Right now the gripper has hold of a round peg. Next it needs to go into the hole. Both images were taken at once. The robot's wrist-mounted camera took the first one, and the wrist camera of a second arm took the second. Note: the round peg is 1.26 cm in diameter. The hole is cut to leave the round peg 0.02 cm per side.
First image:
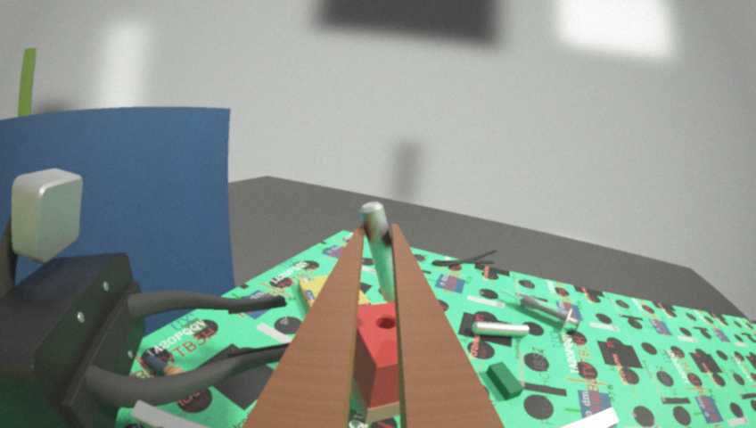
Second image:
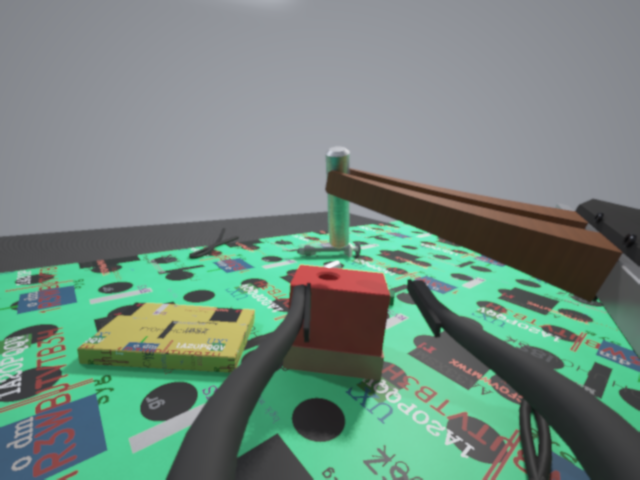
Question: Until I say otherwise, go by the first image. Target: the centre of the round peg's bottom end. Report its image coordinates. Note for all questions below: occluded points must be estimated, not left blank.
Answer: (393, 298)
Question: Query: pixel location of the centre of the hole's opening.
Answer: (385, 321)
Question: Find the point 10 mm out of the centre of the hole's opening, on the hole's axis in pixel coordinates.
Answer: (387, 309)
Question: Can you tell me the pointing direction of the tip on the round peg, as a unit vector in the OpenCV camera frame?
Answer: [0.23, 0.93, 0.30]
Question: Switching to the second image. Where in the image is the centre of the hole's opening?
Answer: (328, 275)
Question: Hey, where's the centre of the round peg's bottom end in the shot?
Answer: (339, 244)
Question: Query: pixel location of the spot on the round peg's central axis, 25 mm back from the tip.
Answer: (338, 208)
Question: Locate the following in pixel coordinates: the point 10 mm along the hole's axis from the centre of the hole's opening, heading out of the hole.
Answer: (329, 261)
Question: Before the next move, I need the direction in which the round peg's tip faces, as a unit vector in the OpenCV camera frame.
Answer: [0.05, 0.84, 0.55]
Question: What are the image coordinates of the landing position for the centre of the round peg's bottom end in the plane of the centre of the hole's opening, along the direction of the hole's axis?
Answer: (336, 276)
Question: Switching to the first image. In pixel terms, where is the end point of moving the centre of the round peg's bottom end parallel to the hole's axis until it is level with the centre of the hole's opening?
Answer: (389, 326)
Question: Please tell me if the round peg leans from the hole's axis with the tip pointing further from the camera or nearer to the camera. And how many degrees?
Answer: further, 4 deg
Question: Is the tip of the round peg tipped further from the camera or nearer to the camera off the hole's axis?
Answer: further
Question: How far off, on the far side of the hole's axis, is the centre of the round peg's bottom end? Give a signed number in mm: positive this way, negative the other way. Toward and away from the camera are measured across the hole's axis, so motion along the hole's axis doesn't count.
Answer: -4
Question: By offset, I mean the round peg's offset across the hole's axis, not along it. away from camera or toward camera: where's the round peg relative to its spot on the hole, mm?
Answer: toward camera, 4 mm
